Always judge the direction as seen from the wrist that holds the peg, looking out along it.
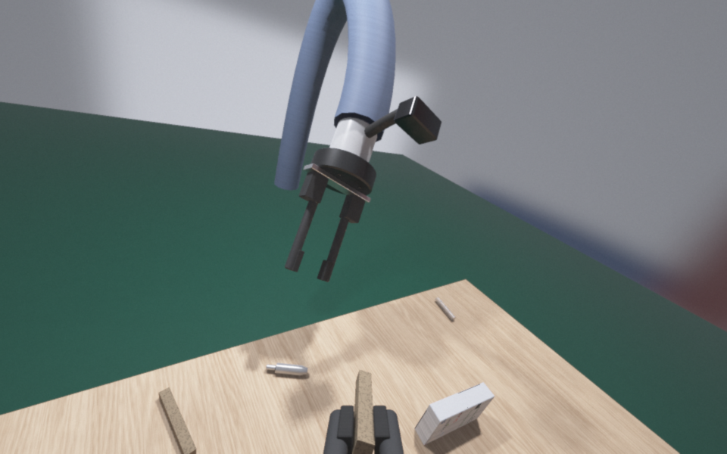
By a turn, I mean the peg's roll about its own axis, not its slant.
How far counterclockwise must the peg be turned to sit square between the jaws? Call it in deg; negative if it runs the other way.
17.7
